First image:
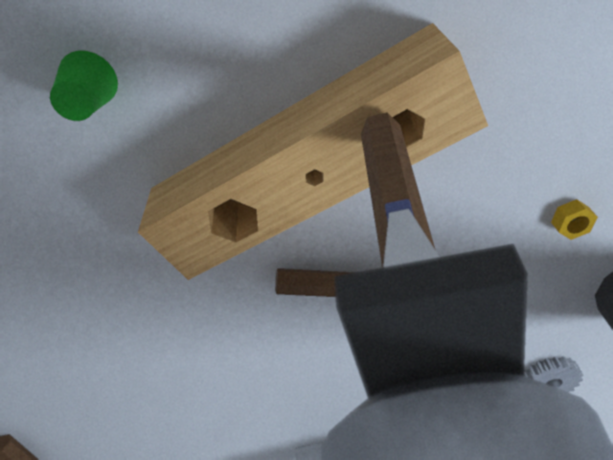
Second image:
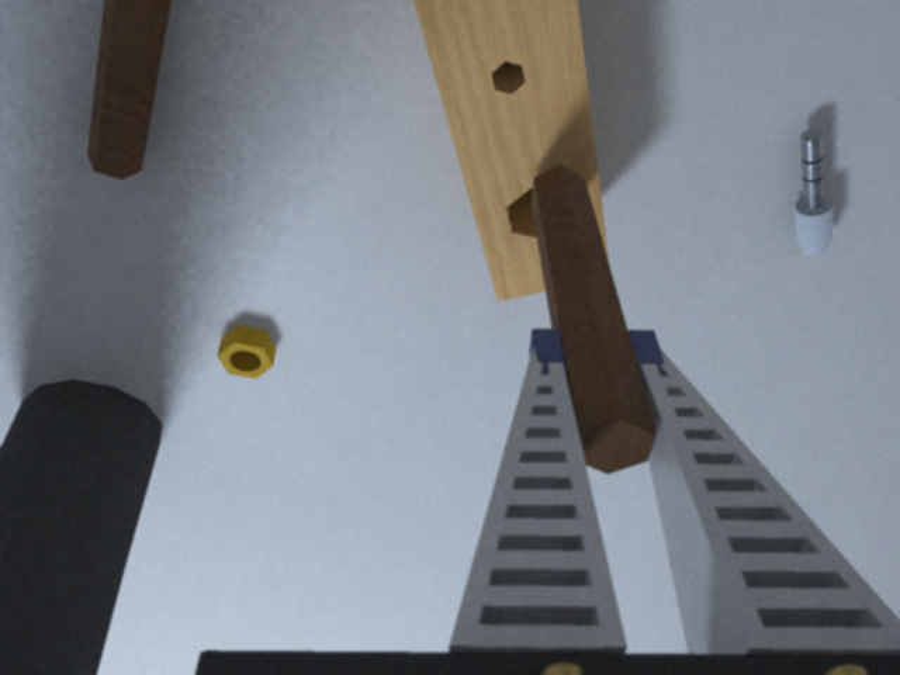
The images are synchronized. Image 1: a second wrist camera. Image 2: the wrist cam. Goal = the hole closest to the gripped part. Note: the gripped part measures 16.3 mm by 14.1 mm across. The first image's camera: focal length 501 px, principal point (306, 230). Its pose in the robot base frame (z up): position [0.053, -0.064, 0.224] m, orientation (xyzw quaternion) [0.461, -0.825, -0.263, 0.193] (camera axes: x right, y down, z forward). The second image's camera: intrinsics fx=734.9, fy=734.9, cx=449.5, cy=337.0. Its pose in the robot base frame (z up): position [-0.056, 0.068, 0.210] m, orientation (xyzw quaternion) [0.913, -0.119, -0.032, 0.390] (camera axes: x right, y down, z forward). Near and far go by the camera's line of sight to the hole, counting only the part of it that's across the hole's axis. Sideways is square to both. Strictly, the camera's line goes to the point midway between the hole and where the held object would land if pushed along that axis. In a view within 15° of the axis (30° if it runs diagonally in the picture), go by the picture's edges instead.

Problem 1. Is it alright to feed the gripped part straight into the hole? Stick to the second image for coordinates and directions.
Not yet. Tilt the gripped part's tail end 5° away from the camera, pivoting on its leading end. Roll it 15° counterclockwise, as seen from its tail end. Shift the gripped part 7.3 mm left and 8.4 mm away from the camera. Then guide it straight in.
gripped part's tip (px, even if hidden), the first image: (380, 129)
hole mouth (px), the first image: (404, 129)
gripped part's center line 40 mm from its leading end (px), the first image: (392, 186)
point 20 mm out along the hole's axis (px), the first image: (416, 153)
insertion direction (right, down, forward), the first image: [-0.08, -0.61, 0.79]
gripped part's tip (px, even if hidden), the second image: (557, 189)
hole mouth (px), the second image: (536, 214)
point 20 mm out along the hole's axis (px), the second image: (544, 258)
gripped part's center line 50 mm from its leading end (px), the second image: (582, 300)
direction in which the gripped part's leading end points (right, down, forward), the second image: [0.00, -0.66, 0.75]
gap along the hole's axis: 2.4 mm
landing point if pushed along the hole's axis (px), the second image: (556, 185)
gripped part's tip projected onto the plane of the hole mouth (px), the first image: (378, 126)

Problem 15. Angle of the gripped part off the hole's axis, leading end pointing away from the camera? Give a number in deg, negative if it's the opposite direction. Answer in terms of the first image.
-1
